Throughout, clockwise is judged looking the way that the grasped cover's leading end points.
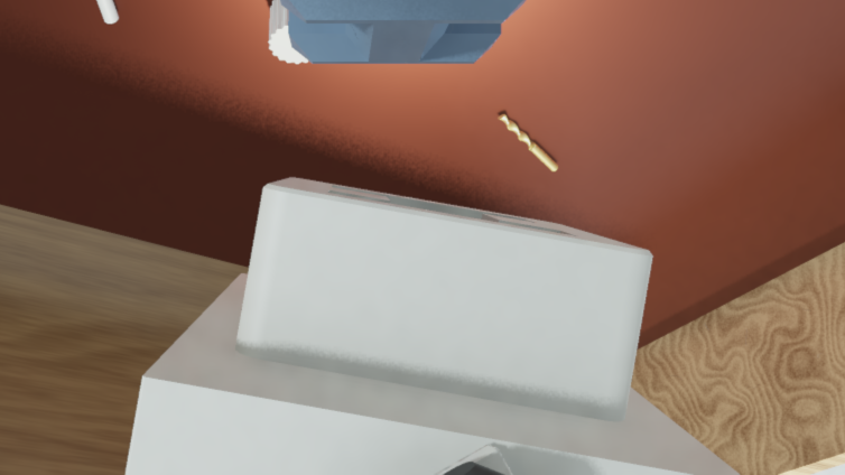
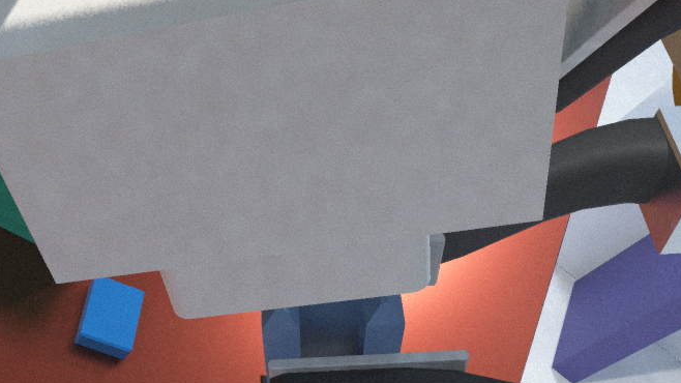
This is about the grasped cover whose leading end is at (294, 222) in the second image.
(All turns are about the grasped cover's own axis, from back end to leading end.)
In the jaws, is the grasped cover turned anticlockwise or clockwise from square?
clockwise
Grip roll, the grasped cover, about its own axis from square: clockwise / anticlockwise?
clockwise
